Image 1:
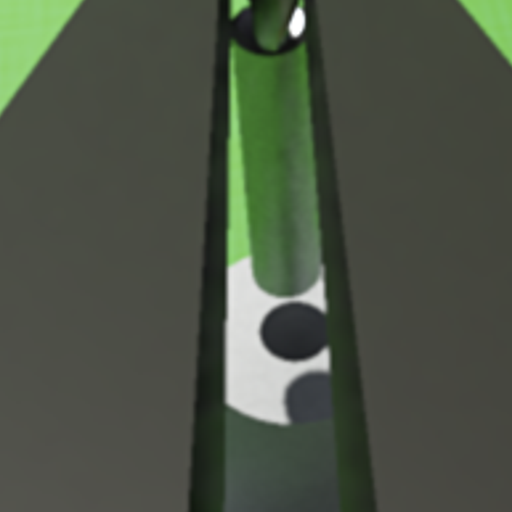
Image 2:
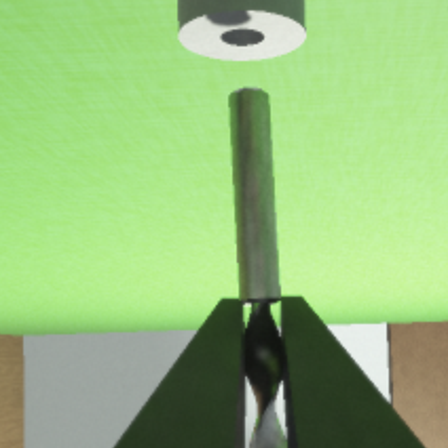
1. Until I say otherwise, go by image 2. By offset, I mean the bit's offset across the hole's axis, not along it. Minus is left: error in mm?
0.7 mm
